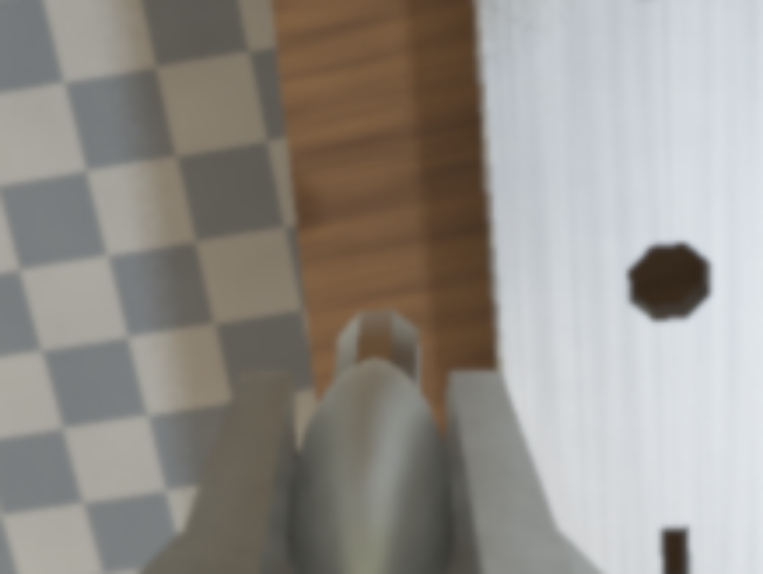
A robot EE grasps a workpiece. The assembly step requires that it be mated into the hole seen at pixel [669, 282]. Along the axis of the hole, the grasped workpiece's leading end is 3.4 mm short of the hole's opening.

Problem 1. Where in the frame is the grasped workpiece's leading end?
(379, 345)

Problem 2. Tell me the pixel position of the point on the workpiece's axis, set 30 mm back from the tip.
(369, 536)

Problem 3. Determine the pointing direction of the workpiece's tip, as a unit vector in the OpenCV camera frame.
[0.03, -0.36, 0.93]

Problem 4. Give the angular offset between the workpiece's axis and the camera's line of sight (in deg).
23°

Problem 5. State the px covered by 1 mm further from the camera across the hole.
11.6

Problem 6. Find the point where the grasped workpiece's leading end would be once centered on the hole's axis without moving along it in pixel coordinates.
(676, 298)

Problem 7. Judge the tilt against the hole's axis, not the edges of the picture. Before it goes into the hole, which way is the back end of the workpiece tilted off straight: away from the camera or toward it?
The back end is tilted 2° toward the camera.

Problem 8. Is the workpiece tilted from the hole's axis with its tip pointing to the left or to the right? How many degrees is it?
Right, 1°

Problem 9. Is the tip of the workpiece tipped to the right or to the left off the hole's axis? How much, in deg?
Right, 1°

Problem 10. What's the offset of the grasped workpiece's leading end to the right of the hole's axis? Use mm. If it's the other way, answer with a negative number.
-23
